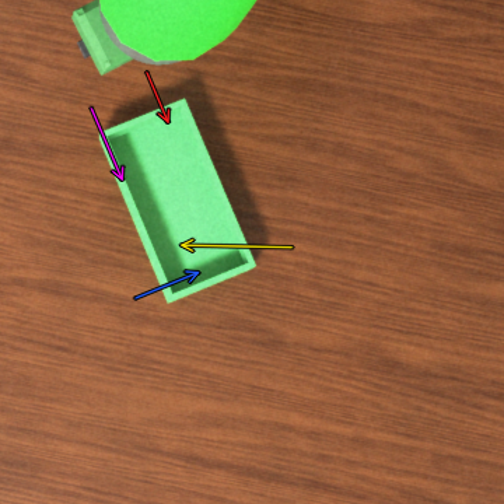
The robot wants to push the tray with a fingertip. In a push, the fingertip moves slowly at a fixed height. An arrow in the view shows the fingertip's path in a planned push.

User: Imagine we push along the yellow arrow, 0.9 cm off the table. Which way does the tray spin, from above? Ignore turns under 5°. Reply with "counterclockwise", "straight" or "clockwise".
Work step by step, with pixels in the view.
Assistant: The push goes from (292, 247) to (181, 245).
In the view, it goes mostly left.
The center of mass is at (175, 202).
The push's line passes below the center of mass.
Pushing left, below the center of mass, turns it clockwise.
Answer: clockwise
